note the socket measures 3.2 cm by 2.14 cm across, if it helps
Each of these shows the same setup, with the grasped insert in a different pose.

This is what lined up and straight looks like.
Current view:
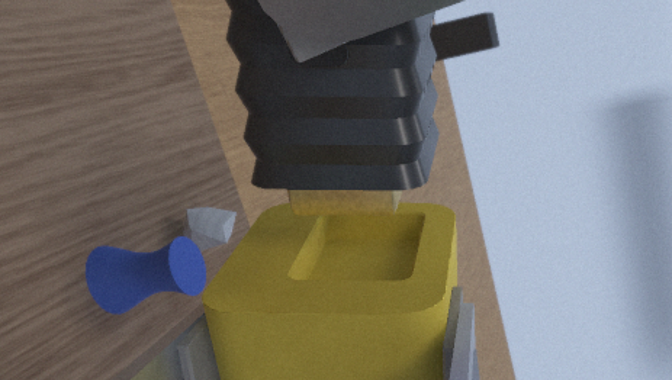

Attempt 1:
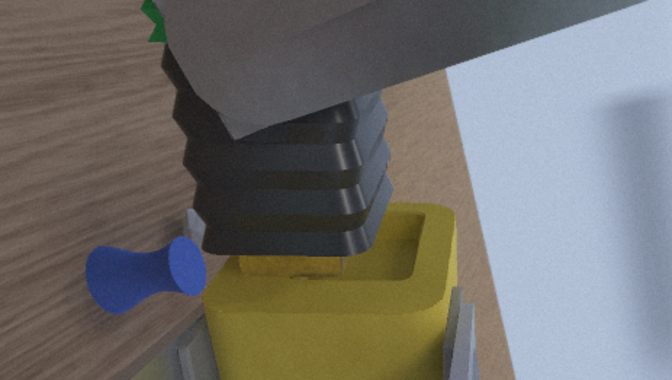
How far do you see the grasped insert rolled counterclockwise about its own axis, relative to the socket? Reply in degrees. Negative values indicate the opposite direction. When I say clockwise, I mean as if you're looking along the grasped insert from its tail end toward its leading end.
-0.4
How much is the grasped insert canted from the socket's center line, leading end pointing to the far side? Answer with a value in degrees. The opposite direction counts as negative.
0.0
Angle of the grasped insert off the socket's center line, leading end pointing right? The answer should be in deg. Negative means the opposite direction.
0.0
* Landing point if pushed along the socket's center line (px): (310, 245)

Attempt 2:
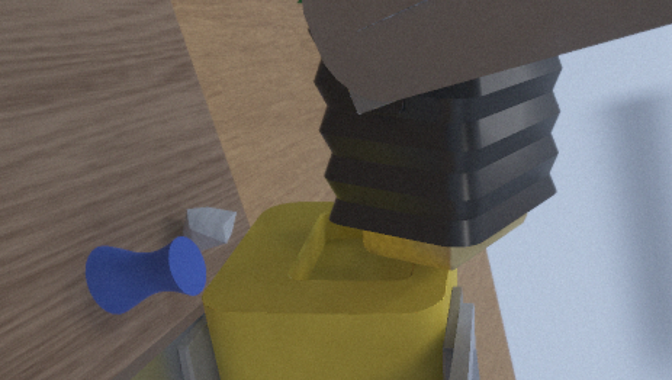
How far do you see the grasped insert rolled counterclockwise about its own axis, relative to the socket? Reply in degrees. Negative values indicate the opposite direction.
-27.8
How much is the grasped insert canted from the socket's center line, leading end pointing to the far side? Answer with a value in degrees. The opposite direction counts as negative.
-2.9
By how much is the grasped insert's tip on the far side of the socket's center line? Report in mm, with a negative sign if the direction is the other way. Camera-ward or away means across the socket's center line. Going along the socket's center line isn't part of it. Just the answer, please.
-9.6
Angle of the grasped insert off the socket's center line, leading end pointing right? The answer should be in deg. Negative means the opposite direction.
-0.1
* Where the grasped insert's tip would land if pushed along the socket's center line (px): (450, 258)

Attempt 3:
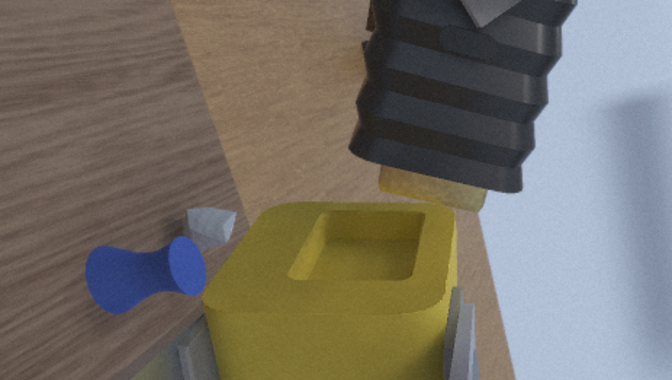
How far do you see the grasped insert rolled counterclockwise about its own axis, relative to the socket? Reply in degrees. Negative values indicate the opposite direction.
3.4
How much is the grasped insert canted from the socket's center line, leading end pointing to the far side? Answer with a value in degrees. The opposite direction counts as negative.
2.8
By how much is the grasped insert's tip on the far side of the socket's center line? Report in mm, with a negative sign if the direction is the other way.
-2.4
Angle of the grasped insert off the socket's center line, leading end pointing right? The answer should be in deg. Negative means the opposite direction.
-14.1
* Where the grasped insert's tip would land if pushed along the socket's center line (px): (434, 243)

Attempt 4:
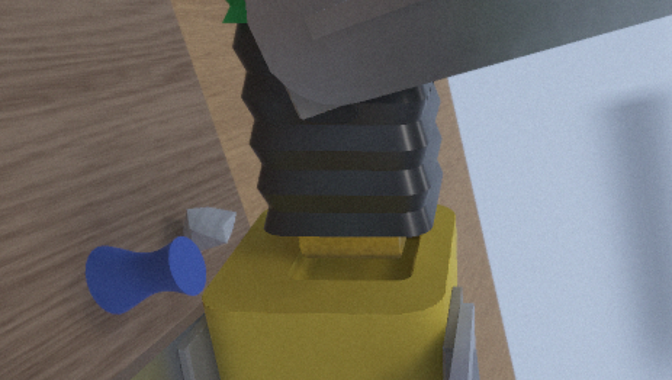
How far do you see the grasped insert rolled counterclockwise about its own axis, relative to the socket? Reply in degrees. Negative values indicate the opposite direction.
0.0
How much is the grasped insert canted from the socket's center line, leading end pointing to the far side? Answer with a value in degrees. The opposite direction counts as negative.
0.0
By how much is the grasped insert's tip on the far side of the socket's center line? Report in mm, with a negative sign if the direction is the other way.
1.0
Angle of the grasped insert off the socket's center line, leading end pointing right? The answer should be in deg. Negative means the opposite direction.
0.1
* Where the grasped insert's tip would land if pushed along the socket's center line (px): (365, 239)

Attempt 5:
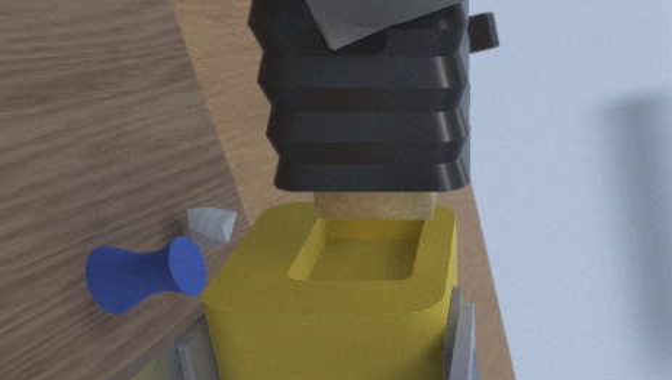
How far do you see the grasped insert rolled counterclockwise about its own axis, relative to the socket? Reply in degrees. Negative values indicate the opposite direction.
1.7
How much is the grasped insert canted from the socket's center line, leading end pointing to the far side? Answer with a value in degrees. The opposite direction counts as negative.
1.0
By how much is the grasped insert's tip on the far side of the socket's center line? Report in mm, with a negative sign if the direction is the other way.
-12.7
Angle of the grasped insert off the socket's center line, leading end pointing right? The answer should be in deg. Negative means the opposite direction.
0.0
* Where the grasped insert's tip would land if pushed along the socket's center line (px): (390, 268)

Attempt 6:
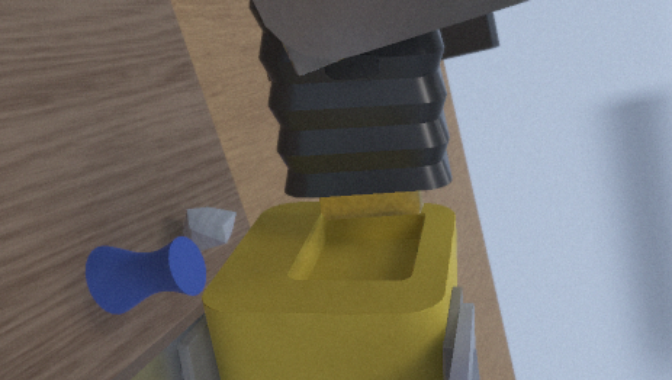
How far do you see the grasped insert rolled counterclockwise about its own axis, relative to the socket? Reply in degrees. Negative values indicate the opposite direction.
7.3
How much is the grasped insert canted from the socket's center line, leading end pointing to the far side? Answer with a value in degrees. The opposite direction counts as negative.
1.4
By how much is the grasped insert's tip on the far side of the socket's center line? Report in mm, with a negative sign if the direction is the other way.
5.8
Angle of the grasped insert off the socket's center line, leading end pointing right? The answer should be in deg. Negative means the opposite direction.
2.1
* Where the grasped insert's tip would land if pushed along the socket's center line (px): (377, 229)
